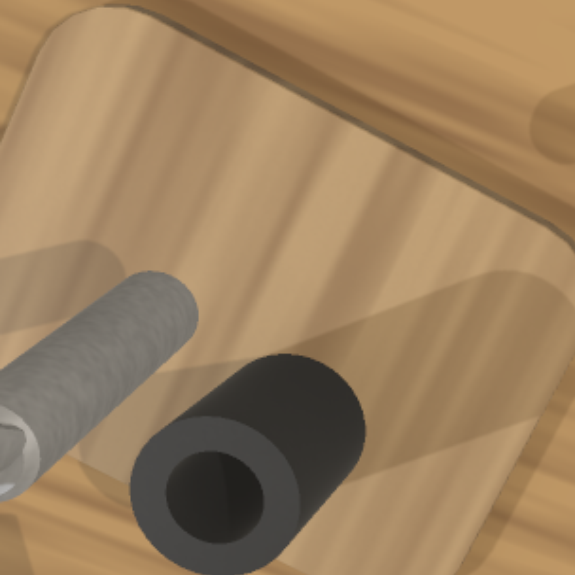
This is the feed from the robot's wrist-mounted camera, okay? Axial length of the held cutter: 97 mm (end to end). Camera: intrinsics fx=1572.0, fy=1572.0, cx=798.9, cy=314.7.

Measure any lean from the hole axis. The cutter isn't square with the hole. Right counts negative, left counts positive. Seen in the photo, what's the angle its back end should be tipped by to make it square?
3°
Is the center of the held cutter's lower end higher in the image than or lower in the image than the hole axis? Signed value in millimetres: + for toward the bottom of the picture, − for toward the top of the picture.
-24.3
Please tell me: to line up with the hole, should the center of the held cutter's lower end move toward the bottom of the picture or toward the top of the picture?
Down
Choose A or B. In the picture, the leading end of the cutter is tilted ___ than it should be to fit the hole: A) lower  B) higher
B
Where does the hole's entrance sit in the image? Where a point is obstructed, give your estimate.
(214, 497)
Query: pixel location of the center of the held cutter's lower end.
(158, 309)
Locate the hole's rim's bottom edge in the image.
(219, 543)
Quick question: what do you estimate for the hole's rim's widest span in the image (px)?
101 px
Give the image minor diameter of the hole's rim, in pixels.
89 px
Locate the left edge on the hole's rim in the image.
(166, 497)
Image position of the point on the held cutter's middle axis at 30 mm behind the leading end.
(45, 401)
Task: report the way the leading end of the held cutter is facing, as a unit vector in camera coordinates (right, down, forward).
[-0.03, -0.30, 0.95]
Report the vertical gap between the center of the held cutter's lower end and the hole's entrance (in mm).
4.5 mm
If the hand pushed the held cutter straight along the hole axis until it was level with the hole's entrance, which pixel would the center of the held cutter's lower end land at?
(174, 299)
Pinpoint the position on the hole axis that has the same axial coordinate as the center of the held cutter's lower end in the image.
(200, 511)
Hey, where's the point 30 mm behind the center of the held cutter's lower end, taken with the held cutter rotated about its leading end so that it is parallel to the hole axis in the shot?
(27, 386)
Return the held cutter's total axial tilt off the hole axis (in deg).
4°
